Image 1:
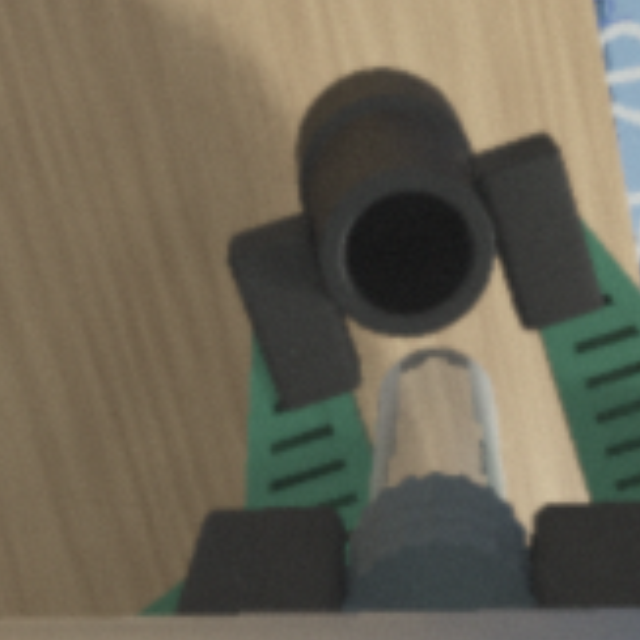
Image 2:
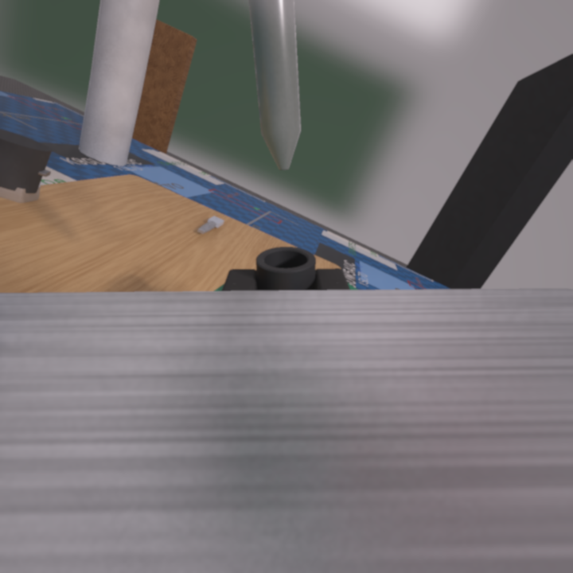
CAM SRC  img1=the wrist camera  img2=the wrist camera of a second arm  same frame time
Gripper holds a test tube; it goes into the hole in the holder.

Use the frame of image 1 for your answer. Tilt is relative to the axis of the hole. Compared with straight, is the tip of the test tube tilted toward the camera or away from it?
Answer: The tip is tilted 5° away from the camera.
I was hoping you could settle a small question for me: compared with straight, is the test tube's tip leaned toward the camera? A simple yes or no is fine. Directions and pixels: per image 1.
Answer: No
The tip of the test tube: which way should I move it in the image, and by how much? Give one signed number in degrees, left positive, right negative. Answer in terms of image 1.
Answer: 4°
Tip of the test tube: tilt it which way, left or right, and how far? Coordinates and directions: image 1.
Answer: 4° to the left
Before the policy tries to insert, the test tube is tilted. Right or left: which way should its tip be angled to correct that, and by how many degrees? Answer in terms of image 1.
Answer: Left, 4 degrees
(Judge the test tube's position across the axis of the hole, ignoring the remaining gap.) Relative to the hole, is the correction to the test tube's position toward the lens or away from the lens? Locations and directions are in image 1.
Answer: Toward the lens
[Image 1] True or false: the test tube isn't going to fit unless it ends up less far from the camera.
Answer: True
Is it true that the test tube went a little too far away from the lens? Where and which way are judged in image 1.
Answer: Yes
